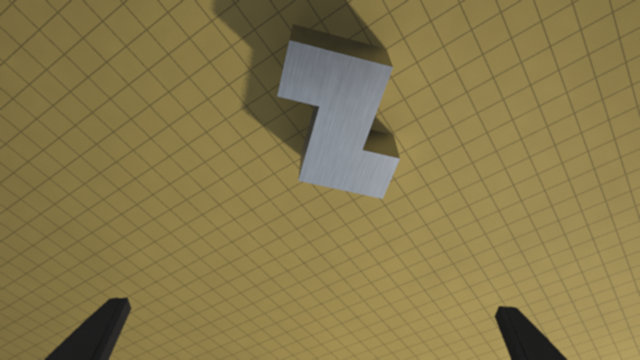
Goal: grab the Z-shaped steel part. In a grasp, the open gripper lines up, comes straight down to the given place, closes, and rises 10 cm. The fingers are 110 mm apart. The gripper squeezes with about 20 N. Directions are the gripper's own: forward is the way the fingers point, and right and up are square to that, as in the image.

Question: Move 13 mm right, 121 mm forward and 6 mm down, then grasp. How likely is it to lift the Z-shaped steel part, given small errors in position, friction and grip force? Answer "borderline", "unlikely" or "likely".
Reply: borderline

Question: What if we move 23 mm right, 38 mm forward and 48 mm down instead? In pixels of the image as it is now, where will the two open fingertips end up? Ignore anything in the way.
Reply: (241, 303) and (490, 308)

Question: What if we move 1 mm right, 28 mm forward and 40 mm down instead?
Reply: (180, 308) and (449, 314)
